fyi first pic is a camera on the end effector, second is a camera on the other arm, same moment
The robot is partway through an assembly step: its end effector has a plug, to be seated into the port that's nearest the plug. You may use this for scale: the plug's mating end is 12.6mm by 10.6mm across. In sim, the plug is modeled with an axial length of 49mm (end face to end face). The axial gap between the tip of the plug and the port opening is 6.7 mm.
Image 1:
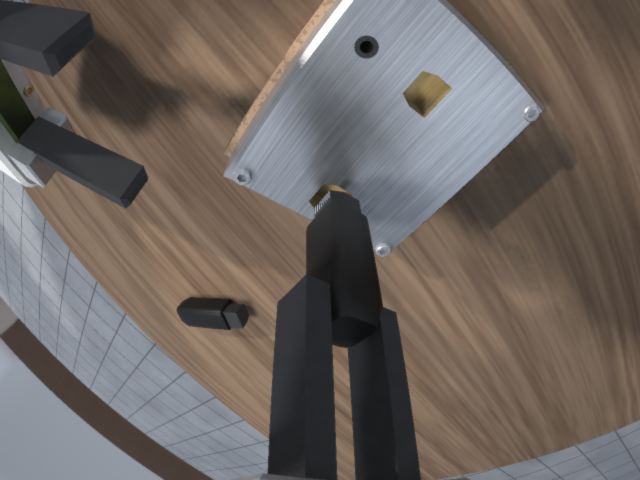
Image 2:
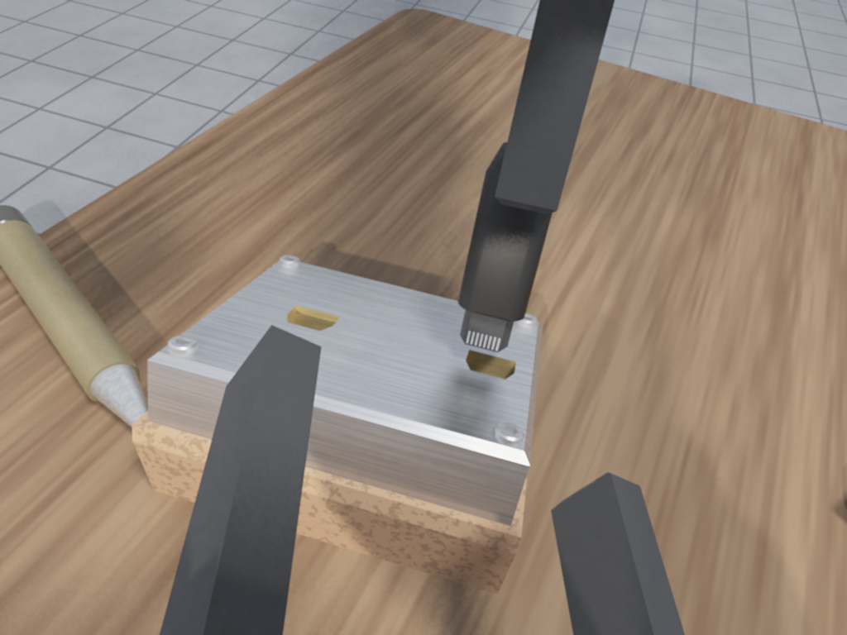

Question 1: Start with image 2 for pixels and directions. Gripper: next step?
Shift the plug 3.2 mm to the right. Then push it straight in.

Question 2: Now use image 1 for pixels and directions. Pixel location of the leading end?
x=335, y=205

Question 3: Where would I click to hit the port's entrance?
x=328, y=199

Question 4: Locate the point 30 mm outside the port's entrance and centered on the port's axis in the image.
x=332, y=262

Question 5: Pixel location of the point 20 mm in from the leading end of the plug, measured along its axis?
x=338, y=247

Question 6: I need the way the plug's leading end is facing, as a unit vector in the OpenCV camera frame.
[-0.03, -0.69, 0.72]

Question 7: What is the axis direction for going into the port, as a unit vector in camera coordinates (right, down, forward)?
[-0.01, -0.69, 0.72]

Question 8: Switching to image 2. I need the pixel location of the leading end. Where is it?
x=483, y=339

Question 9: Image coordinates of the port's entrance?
x=490, y=365

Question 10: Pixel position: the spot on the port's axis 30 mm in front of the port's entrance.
x=517, y=259

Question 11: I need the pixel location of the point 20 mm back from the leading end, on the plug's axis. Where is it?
x=501, y=268

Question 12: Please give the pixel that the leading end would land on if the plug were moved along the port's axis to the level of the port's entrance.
x=478, y=362

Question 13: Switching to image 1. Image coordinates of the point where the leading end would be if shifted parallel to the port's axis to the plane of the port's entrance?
x=334, y=193
